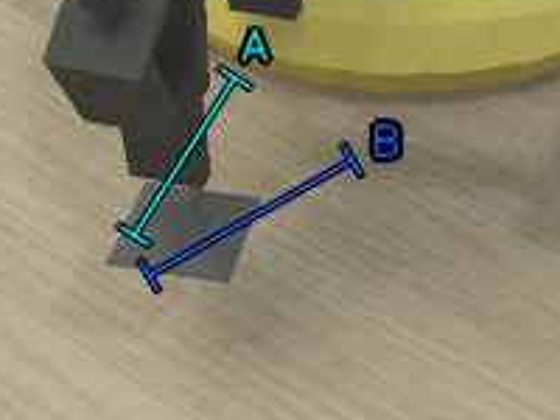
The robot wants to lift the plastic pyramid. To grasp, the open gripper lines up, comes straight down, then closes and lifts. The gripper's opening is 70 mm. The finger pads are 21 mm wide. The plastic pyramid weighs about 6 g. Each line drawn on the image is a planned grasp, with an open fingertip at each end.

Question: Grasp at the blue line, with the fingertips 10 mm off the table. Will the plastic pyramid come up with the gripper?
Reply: No
